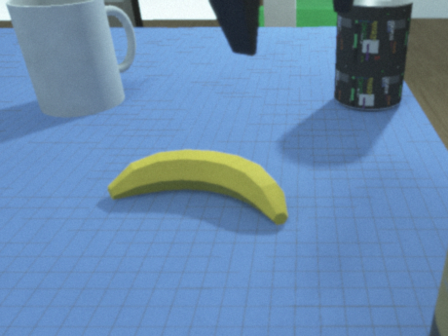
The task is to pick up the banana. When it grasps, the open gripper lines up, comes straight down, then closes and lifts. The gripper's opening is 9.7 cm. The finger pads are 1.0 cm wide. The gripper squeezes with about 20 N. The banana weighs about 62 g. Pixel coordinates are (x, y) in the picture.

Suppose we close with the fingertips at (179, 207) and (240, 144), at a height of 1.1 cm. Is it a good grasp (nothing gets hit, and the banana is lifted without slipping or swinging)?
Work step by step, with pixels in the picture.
Way in: clear.
The fingers overlap it by 1.6 cm from their tips.
Width at the pads: 3.0 cm
Once gripped, the pads press on it about 5° from head-on.
Weight: about 62 g
Center of mass: (206, 177), 0.8 cm horizontally from the middle of where it's gripped
The pads can hold that.
Answer: Yes.
